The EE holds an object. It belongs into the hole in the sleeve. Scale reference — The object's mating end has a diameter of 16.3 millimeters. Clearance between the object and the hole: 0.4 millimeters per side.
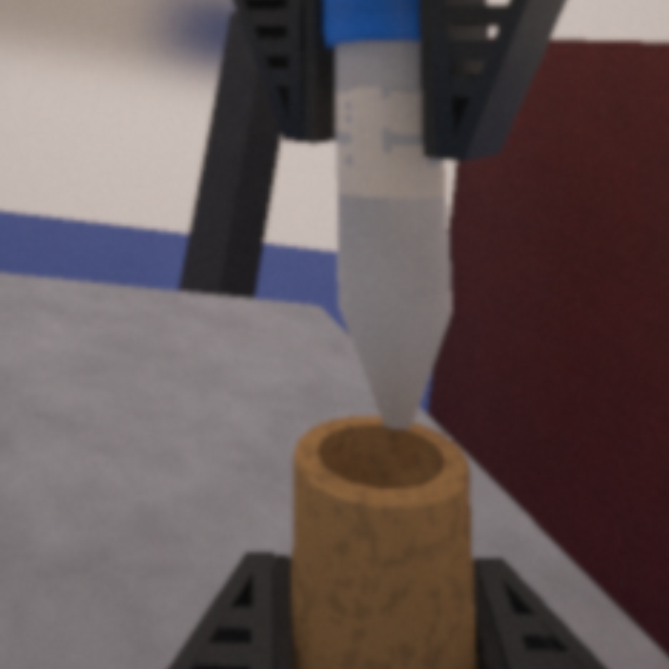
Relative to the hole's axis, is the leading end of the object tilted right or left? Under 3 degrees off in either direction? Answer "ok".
ok

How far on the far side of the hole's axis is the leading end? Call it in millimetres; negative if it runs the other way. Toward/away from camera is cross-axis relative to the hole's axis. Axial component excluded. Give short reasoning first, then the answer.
Leading end at (397, 423), hole at (380, 454)
Gap along the axis ≈ 2.5 mm
Pushed straight in, it lands at (398, 443)
Its miss has a component of 12.3 px to the far side
Scale that way ≈ 3.62 px/mm
Offset = 12.3 / 3.62 = 3.4 mm
Answer: 3.4

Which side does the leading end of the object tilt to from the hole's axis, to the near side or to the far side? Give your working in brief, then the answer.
If it were straight, the object would be seen about 68° from end-on
It's seen about 72° from end-on
Its tail end leans 72 - 68 = 4° to the far side, so its leading end points to the near side
Answer: Near side

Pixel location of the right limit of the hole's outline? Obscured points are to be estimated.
(444, 460)

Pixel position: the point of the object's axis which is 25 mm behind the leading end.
(392, 228)

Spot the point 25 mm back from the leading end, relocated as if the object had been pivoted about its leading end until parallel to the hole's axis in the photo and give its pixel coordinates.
(395, 231)

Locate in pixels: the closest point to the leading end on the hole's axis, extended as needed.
(380, 433)
